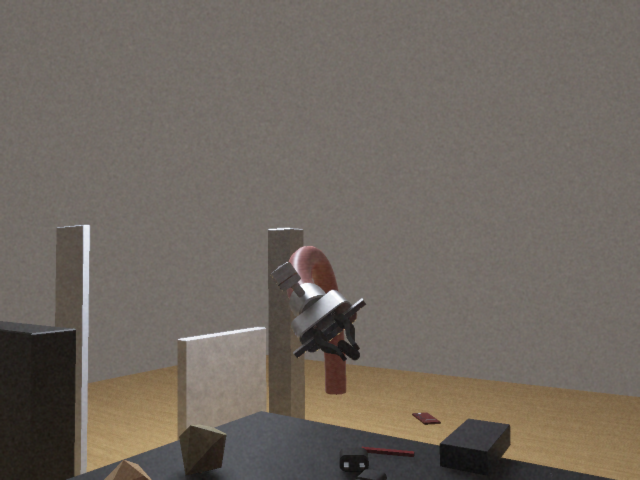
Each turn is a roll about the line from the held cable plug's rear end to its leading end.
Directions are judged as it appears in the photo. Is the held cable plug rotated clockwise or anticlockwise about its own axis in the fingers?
anticlockwise
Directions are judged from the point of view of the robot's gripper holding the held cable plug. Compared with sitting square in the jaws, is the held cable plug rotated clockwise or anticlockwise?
clockwise
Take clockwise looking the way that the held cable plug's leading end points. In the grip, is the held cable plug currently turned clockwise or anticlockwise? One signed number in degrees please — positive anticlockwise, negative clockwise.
-15
